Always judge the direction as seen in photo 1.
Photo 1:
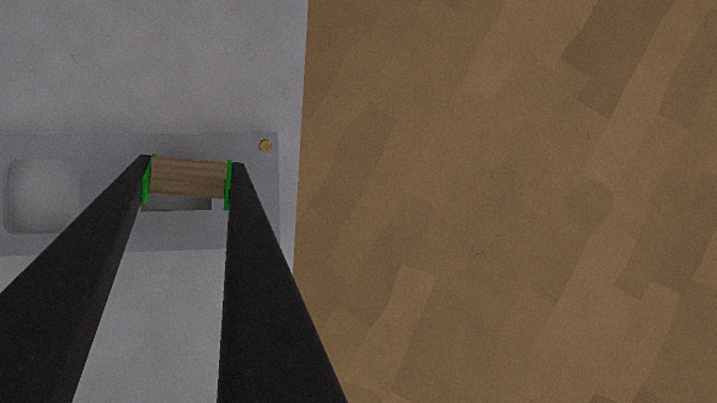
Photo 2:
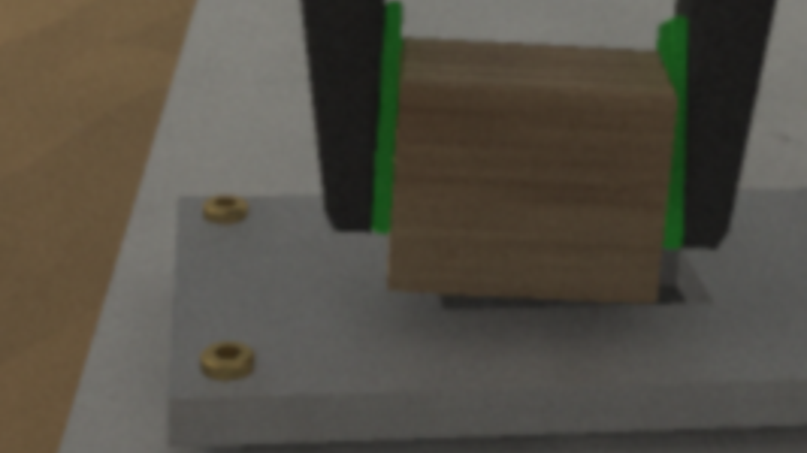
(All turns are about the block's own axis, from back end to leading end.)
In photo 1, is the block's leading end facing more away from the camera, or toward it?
Away
